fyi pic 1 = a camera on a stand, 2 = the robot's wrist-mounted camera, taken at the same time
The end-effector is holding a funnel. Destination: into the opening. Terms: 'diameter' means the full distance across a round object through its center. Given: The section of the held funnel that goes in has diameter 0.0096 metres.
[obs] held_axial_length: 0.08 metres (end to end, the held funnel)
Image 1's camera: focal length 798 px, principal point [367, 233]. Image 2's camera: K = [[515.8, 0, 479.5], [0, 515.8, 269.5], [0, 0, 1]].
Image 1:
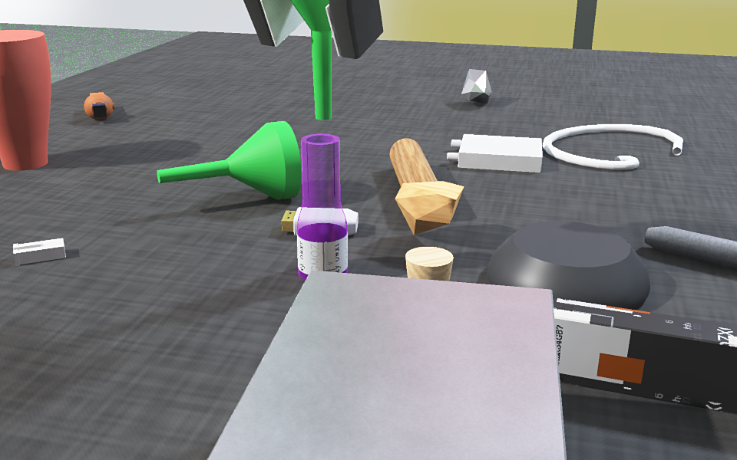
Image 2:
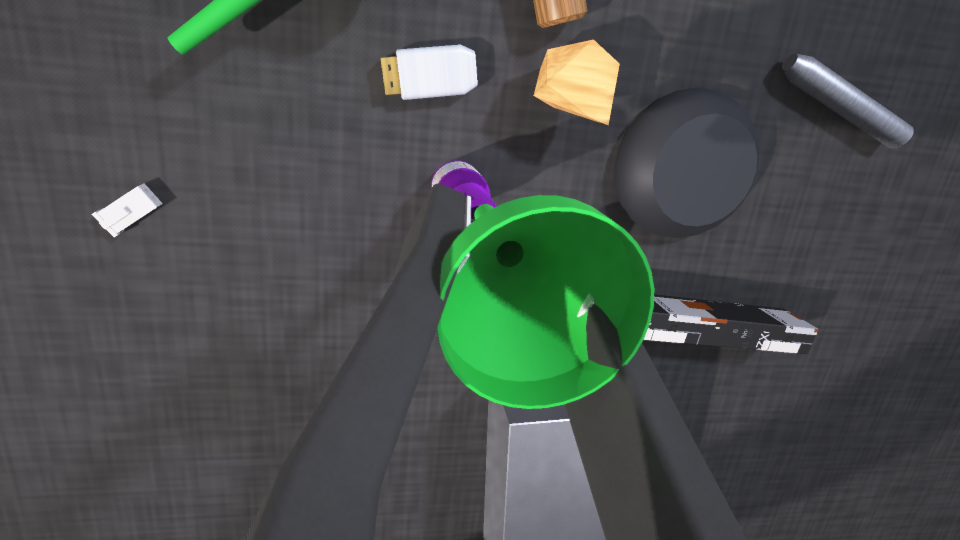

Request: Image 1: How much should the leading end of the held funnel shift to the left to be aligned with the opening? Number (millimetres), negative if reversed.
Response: 1.7
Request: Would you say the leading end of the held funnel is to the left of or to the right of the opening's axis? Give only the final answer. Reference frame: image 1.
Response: right
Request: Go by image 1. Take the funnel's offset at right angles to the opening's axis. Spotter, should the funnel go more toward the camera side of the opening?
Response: Yes
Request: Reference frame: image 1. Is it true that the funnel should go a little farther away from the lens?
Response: No
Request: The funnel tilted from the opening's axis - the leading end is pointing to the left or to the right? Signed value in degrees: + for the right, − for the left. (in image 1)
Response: 0
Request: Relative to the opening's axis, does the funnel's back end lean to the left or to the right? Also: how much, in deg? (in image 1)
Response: 0°
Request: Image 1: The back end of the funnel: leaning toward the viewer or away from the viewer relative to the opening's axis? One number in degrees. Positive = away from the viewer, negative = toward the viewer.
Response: -1
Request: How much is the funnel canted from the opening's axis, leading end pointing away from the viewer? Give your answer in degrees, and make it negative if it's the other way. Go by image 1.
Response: 1
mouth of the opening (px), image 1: [320, 139]
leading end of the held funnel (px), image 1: [323, 117]
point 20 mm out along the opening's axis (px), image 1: [319, 97]
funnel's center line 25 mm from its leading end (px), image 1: [322, 65]
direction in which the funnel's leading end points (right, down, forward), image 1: [0.00, 0.91, 0.41]
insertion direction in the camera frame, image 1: [0.00, 0.92, 0.39]
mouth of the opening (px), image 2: [479, 222]
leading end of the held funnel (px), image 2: [485, 214]
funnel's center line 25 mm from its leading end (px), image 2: [498, 236]
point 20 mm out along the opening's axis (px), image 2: [488, 238]
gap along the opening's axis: 9.0 mm
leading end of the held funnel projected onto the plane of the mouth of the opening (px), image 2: [480, 208]
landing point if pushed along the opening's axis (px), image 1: [323, 136]
